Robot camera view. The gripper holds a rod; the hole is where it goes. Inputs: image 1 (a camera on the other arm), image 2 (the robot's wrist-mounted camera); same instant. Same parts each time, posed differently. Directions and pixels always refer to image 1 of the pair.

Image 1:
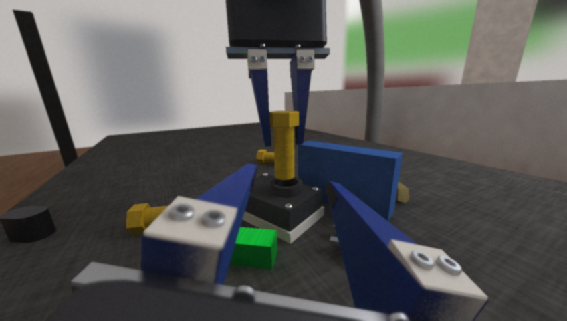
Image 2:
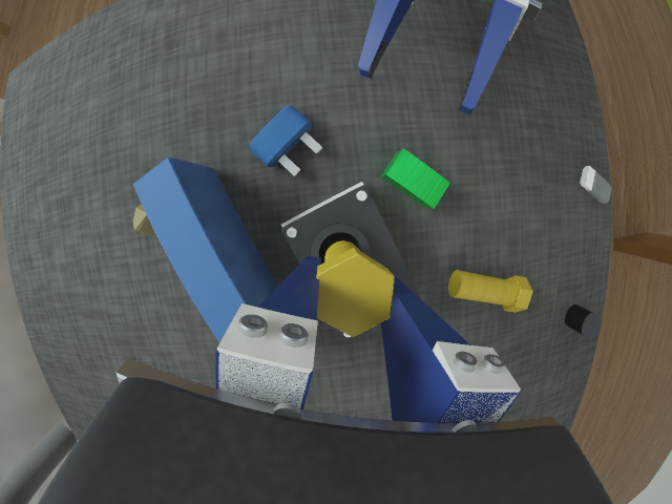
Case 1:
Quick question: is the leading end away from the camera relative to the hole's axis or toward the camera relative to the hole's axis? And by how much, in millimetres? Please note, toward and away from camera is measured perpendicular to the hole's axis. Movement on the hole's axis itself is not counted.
Away, 1.4 mm
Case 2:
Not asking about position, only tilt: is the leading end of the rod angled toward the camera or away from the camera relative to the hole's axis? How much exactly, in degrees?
0°
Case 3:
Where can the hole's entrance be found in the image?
(286, 181)

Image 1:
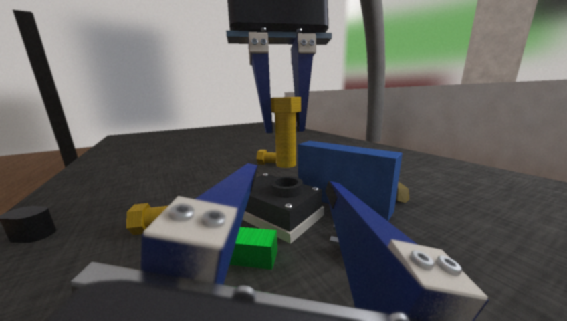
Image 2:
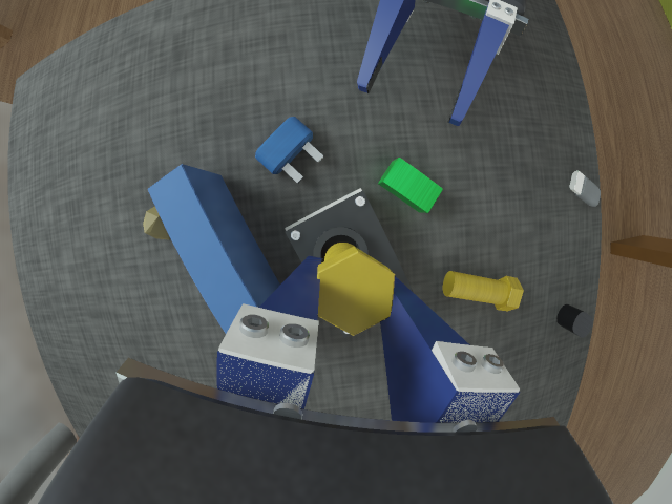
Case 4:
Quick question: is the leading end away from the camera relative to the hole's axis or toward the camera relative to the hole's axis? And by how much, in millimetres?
0.0 mm
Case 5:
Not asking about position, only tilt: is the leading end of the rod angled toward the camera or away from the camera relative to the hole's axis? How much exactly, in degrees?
0°
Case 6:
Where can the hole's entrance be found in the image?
(286, 181)

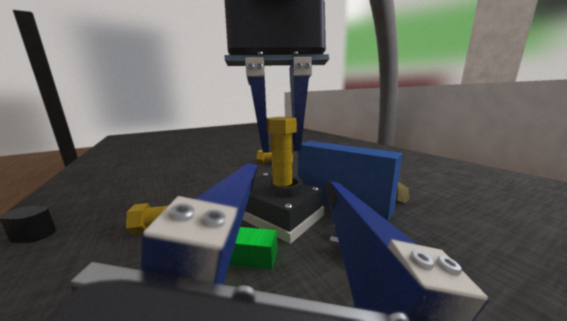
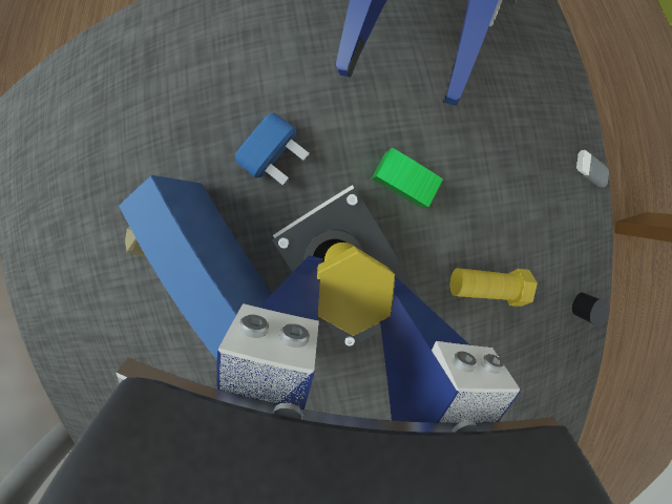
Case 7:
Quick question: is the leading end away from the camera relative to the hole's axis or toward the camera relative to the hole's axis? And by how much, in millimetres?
Toward, 1.9 mm
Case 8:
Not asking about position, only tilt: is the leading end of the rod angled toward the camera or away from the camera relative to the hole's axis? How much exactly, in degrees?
0°
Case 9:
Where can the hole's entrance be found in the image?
(286, 181)

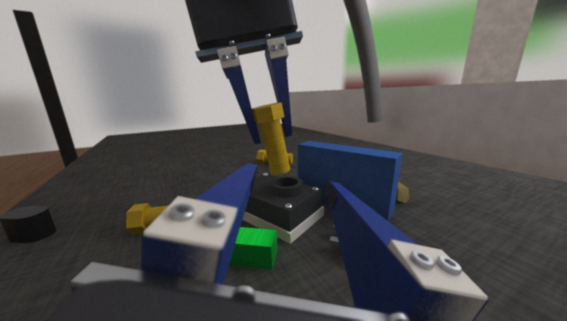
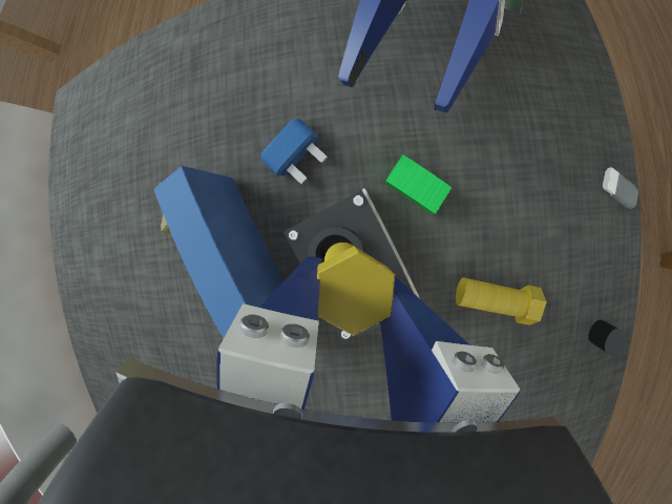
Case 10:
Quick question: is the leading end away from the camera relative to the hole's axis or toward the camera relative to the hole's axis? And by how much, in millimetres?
Toward, 1.4 mm
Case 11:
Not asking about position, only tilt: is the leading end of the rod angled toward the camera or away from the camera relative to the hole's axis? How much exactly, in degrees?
Away, 2°
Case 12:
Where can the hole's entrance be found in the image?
(286, 181)
